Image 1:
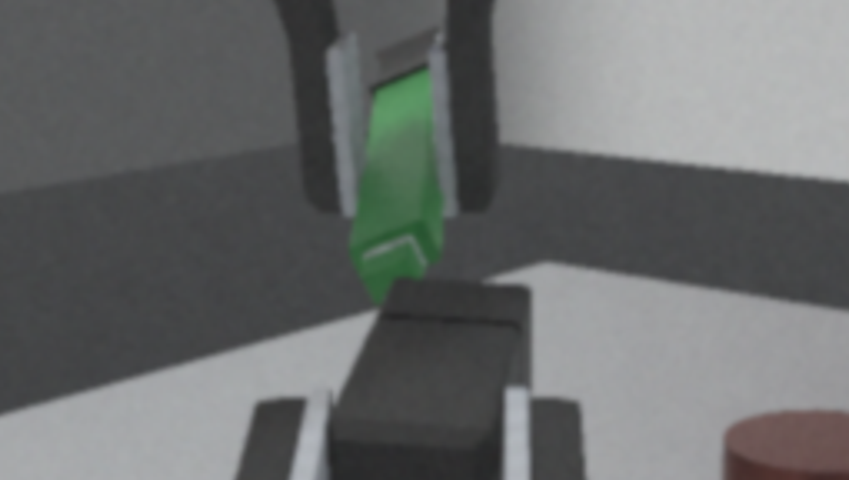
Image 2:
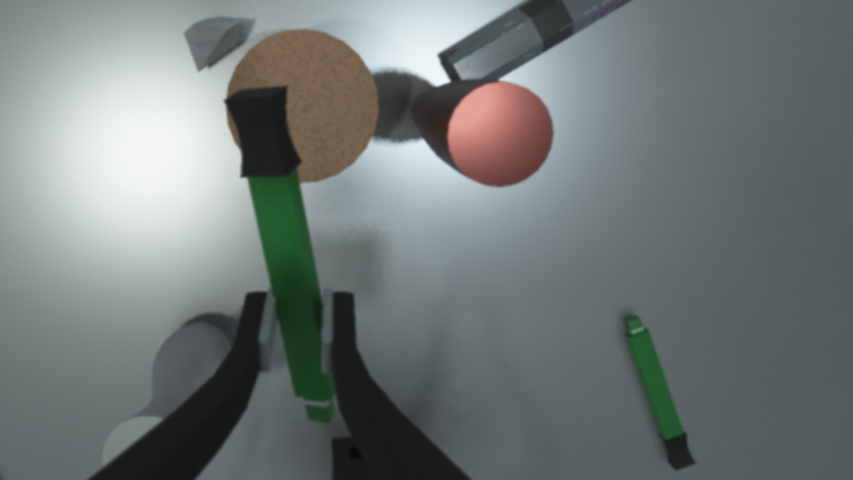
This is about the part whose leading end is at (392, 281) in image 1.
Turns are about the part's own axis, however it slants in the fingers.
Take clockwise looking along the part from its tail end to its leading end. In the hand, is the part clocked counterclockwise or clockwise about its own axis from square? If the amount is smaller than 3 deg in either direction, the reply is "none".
clockwise
